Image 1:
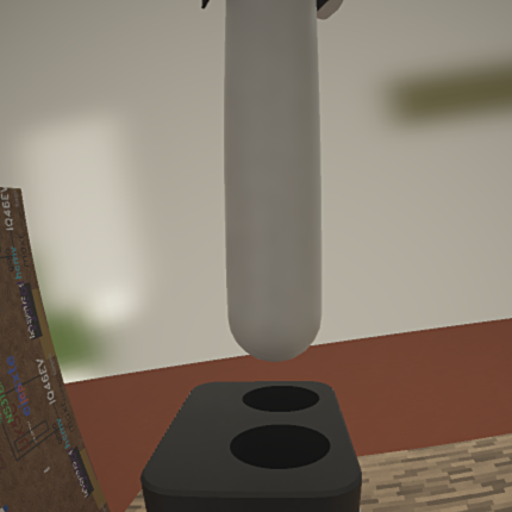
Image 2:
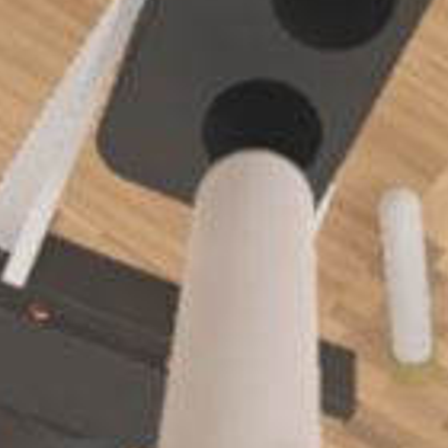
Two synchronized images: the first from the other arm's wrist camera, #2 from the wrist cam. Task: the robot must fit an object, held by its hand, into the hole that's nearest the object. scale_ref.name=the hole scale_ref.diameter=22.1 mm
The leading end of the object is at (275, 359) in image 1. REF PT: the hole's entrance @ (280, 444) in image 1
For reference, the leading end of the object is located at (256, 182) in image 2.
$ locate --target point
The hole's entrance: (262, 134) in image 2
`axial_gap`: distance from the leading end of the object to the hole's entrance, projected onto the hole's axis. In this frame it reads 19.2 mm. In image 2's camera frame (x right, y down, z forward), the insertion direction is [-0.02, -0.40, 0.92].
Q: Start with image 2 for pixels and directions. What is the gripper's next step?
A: It's lined up and straight, so slide it straight in.
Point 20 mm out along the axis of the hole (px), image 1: (278, 355)
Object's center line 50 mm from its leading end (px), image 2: (244, 365)
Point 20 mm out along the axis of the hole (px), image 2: (259, 186)
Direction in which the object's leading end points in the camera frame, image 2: [-0.02, -0.40, 0.92]
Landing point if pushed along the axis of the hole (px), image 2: (258, 132)
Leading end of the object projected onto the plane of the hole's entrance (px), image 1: (276, 444)
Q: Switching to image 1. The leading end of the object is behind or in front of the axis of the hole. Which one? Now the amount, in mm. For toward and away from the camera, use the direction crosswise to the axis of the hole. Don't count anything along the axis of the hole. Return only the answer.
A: Behind, 0.1 mm
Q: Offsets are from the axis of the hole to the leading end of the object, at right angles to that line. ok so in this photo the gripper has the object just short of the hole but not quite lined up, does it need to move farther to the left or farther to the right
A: farther to the right
